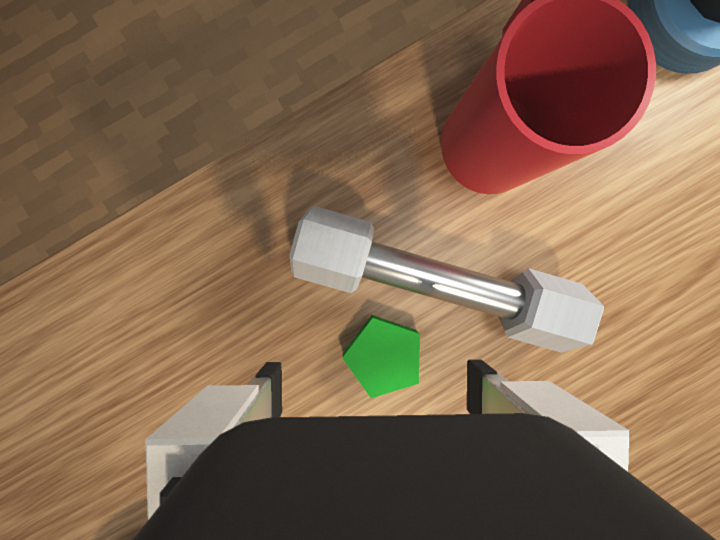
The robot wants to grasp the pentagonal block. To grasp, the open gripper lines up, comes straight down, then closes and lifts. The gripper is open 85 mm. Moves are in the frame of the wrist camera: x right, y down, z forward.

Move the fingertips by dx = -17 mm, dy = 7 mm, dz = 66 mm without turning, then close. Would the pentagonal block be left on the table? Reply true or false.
true

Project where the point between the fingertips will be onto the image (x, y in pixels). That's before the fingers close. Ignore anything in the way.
(345, 357)

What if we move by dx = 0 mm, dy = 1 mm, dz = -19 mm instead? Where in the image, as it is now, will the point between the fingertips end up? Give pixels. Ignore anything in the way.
(377, 407)

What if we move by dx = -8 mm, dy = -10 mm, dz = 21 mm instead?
(358, 352)
